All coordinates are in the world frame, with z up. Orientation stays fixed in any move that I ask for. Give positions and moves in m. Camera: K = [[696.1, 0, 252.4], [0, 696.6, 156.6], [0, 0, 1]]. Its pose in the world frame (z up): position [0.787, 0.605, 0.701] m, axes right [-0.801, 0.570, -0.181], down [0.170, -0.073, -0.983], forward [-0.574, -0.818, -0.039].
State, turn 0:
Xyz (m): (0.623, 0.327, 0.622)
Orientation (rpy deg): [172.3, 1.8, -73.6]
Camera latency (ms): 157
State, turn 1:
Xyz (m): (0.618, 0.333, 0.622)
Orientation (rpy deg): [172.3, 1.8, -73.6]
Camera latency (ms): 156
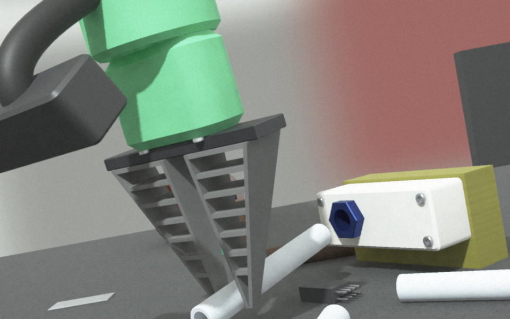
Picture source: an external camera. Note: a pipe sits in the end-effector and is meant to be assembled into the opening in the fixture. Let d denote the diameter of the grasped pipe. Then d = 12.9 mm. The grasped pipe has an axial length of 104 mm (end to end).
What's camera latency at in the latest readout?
156 ms

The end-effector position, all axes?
(0.618, 0.333, 0.622)

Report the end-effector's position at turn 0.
(0.623, 0.327, 0.622)

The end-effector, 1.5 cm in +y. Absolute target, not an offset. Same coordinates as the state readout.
(0.618, 0.348, 0.622)

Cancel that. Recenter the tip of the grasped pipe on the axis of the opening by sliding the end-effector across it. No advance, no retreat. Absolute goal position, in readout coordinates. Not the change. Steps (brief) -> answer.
Now at (0.618, 0.333, 0.622)
Move by (0.000, -0.004, 0.003)
x: 0.618 + 0.000 = 0.618
y: 0.333 - 0.004 = 0.329
z: 0.622 + 0.003 = 0.625
So: (0.618, 0.329, 0.625)
